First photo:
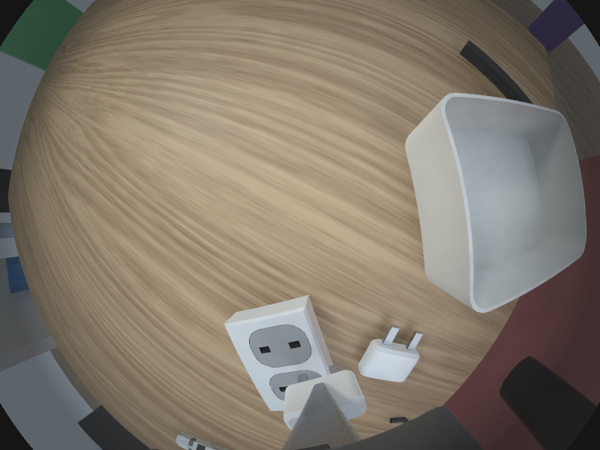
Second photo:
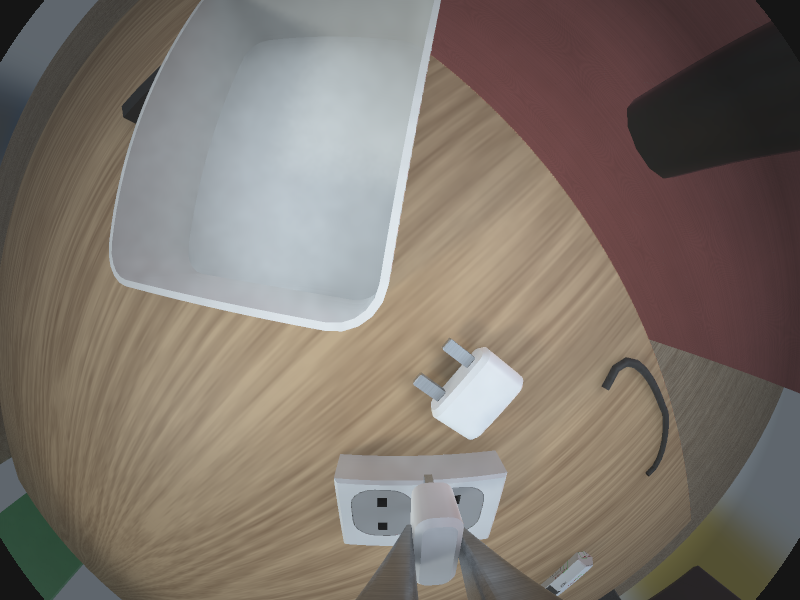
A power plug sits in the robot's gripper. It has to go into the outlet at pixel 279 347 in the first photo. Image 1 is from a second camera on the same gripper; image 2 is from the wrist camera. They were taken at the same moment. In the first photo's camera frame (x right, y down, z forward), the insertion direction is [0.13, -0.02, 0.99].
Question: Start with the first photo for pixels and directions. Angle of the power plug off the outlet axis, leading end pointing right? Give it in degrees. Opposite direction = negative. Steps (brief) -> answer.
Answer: Leading end at (318, 371)
10 mm back along its center line: (319, 379)
If it were straight, that would be at (317, 380)
The difference has a component of 2.0 px right
At about 1.56 px/mm, that's 2.0 / 1.56 = 1.3 mm
Its tail end leans asin(1.3 / 10) = 7° that way, so its leading end points left
=> -7

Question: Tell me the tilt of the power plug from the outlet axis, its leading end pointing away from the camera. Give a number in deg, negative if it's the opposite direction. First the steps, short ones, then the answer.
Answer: Leading end at (318, 371)
10 mm back along its center line: (319, 379)
If it were straight, that would be at (317, 380)
The difference has a component of 0.9 px toward the camera
At about 1.1 px/mm, that's 0.9 / 1.1 = 0.8 mm
Its tail end leans asin(0.8 / 10) = 5° that way, so its leading end points away from the camera
=> 5

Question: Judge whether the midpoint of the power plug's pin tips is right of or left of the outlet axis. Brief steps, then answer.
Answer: Leading end at (318, 371), outlet at (279, 347)
Gap along the axis ≈ 4.9 mm
Pushed straight in, it lands at (318, 366)
Its miss has a component of 42.9 px right
Scale that way ≈ 1.46 px/mm
Offset = 42.9 / 1.46 = 29.4 mm
=> right

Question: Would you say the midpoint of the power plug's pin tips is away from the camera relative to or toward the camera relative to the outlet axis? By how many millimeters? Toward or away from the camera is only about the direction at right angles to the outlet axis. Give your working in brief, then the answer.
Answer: The first photo: leading end at (318, 371), outlet at (279, 347)
The second photo: leading end at (426, 495), outlet at (382, 514)
Let g be the gap along the axis, d the offset away from the first photo's camera, and s the offset to the right in the first photo
s ≈ 29.3 mm
In the first photo it looks 7.1 mm out along the axis: 0.59 g + 0.8 d - 0.13 s = 7.1
In the second photo it looks 21.9 mm across the axis (right is positive): 0.9 d + 0.44 s = 21.9
Solving: g = 4.9 mm, d = 10.0 mm
=> 10.0 mm away

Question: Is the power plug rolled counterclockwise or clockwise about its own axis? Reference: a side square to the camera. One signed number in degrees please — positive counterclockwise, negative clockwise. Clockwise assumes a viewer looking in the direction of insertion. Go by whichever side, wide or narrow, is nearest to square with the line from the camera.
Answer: 10
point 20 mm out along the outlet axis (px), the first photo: (272, 364)
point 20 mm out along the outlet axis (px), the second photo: (381, 541)
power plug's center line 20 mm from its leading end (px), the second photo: (430, 520)
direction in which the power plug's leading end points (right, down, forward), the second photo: [-0.01, 0.04, 1.00]
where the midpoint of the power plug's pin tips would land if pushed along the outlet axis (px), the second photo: (425, 489)

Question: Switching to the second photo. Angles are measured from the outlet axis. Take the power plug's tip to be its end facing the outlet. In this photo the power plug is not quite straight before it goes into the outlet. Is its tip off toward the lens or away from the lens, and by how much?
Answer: Away from the lens, 9°

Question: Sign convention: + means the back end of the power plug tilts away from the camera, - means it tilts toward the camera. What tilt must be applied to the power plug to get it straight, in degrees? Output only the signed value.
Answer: +9
